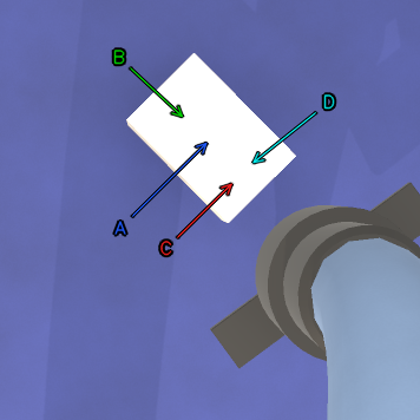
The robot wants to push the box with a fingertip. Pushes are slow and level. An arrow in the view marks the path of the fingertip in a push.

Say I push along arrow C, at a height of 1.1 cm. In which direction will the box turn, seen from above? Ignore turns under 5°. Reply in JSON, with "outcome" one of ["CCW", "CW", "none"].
{"outcome": "CCW"}
